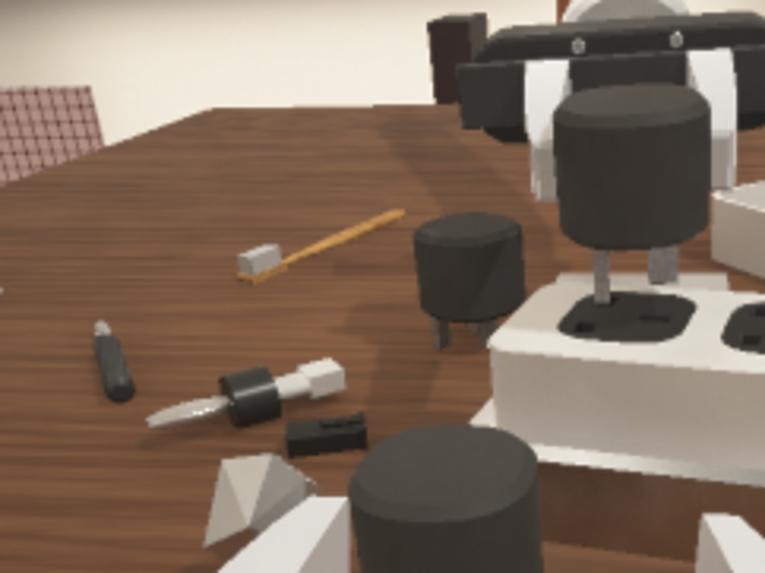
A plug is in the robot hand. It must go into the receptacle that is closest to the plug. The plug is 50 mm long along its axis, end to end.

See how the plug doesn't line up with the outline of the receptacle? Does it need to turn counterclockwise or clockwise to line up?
clockwise
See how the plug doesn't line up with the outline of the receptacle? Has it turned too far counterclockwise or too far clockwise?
counterclockwise
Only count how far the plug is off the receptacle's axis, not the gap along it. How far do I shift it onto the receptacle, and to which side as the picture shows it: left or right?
2.4 mm to the left
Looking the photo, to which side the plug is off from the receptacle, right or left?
Right
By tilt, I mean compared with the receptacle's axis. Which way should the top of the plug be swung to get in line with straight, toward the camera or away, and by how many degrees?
Away from the camera, 3°
